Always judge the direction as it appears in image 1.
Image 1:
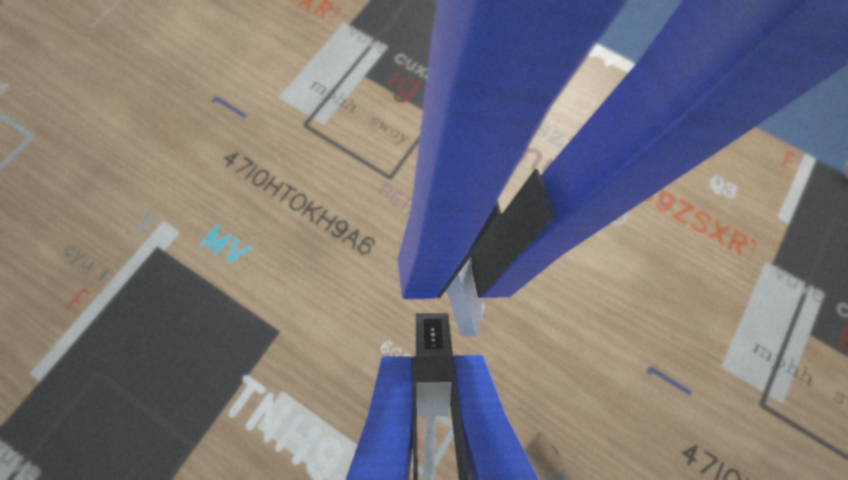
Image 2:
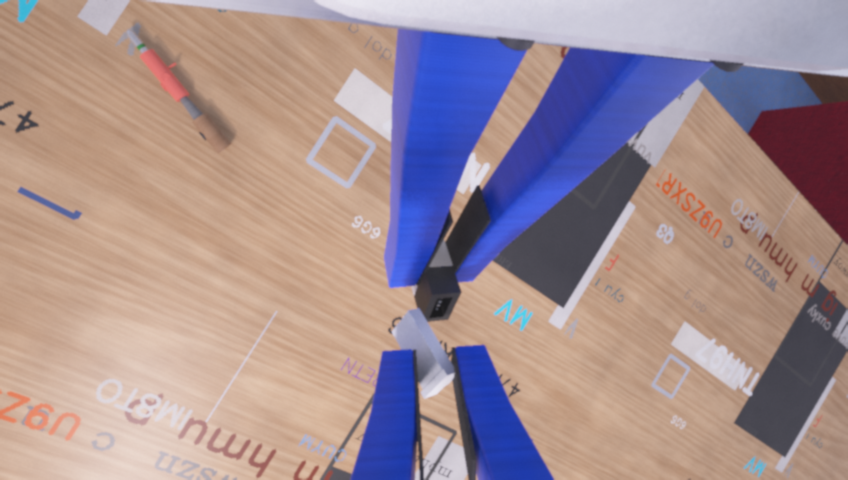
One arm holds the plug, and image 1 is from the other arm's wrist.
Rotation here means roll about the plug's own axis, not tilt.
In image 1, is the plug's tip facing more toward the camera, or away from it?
away
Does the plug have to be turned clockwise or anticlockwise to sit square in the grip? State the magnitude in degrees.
anticlockwise, 33 degrees
